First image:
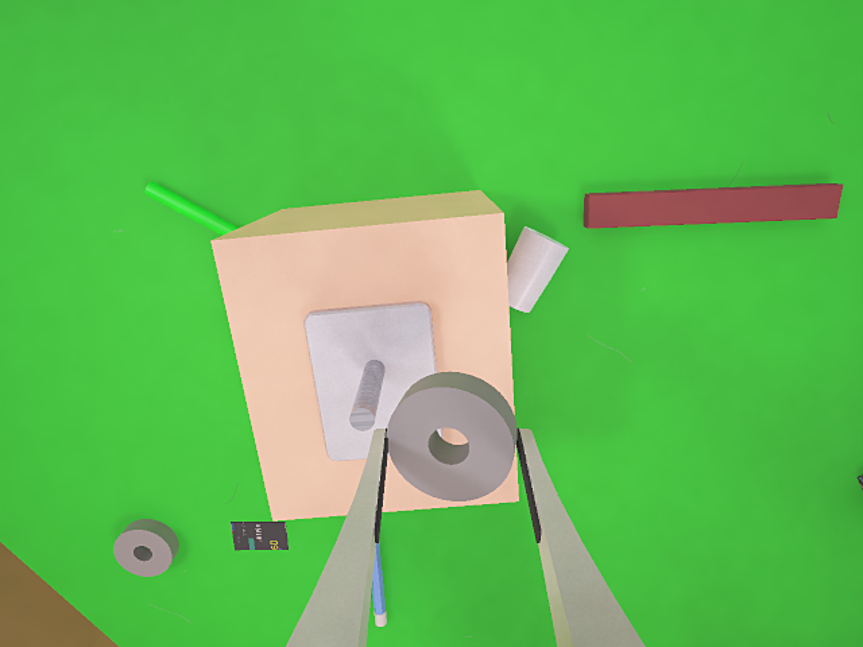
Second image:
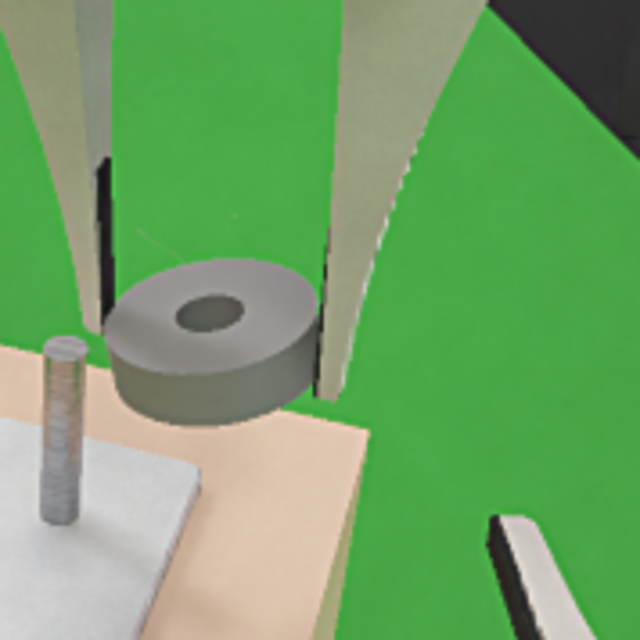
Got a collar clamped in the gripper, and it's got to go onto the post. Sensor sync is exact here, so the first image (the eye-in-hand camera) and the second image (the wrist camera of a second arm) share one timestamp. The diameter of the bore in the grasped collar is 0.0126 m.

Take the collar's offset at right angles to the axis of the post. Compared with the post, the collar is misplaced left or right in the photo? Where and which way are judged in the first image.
Right
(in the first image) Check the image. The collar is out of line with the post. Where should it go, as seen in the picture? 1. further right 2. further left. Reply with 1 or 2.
2
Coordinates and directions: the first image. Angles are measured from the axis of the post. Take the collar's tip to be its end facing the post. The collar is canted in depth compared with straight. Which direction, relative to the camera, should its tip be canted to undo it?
Away from the camera
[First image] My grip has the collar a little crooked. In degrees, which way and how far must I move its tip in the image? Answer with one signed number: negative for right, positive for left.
13°
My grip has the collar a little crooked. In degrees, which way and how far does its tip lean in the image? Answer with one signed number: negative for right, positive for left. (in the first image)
-13°
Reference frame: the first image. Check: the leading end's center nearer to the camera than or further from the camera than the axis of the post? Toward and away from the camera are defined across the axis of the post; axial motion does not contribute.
Nearer
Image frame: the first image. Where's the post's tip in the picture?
(362, 419)
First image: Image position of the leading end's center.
(455, 427)
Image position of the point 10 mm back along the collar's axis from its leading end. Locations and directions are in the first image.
(449, 444)
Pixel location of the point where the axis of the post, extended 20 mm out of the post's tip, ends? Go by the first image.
(353, 452)
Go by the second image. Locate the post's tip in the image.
(65, 348)
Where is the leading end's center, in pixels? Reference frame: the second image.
(218, 365)
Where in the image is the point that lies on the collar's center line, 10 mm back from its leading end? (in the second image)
(210, 319)
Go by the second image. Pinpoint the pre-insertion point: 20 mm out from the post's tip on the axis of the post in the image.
(69, 261)
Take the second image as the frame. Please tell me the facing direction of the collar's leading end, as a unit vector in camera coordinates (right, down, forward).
[0.17, 0.87, 0.46]
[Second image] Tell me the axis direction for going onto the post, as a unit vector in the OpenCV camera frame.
[-0.05, 0.85, 0.53]
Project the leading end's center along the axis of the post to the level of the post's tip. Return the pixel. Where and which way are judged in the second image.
(215, 390)
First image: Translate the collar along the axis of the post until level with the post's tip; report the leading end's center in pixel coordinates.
(454, 418)
